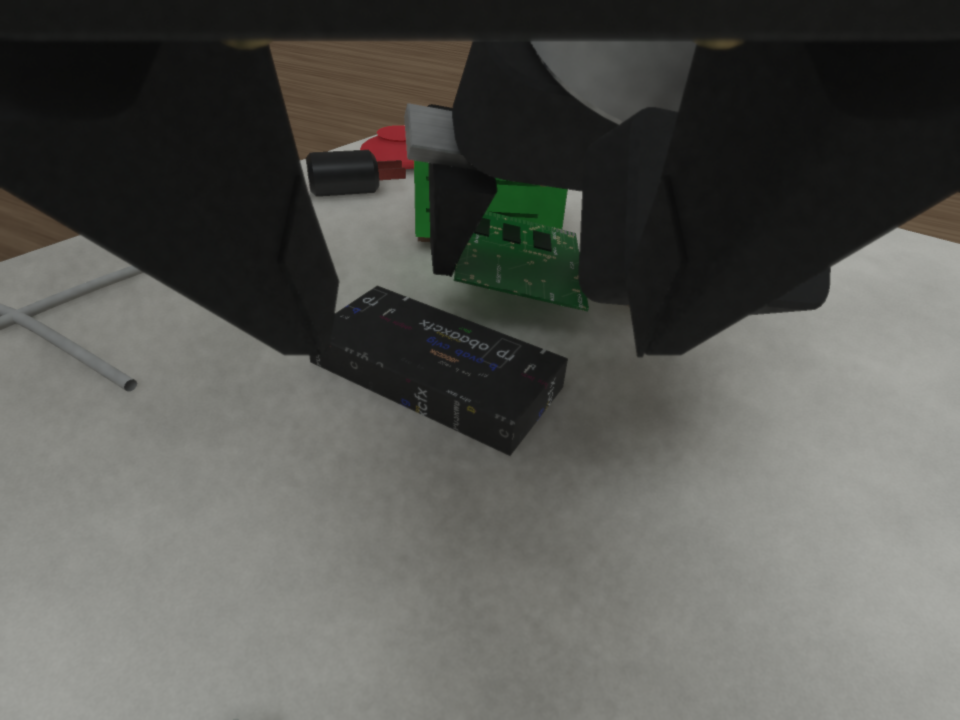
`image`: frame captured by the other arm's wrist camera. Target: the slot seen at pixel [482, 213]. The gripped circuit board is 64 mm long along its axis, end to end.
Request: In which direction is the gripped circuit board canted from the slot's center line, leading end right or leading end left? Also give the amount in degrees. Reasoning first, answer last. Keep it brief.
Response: Leading end at (520, 220)
50 mm back along its center line: (521, 276)
If it were straight, that would be at (524, 275)
The difference has a component of 3.3 px left
At about 2.51 px/mm, that's 3.3 / 2.51 = 1.3 mm
Its rear end leans asin(1.3 / 50) = 1° that way, so its leading end points right
So: Right, 1 degree

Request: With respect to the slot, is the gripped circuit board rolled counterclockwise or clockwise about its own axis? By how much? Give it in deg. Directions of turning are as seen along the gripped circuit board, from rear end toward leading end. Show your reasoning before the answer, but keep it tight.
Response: Across its leading end, its midline runs from (466, 207) to (573, 233)
Matched to the slot, that would run from (464, 217) to (576, 224)
So it's rolled about 11° clockwise
So: Clockwise, 11 degrees
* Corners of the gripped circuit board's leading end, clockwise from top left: (466, 206), (574, 232), (573, 235), (465, 209)
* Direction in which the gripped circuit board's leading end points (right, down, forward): [0.04, -0.62, 0.79]
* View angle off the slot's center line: 24 degrees
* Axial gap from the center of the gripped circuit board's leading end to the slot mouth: 10.1 mm
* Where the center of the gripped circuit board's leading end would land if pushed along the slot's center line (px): (520, 211)
